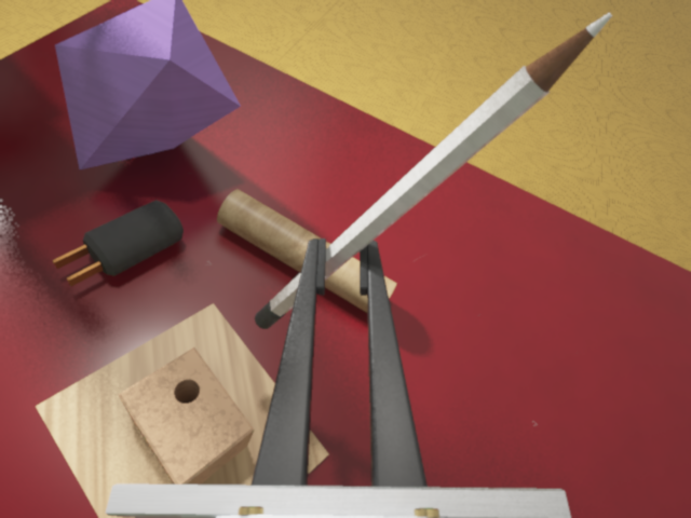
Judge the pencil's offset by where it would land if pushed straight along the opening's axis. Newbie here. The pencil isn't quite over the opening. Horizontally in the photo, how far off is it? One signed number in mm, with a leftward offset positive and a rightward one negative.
-26.4 mm
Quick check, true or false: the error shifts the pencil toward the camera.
False
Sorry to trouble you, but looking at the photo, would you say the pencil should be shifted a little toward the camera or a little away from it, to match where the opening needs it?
toward
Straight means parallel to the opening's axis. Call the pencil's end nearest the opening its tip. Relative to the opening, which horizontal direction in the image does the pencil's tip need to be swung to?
Right
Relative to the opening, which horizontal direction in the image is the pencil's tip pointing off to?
Left
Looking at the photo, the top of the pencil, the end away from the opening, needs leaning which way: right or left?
left
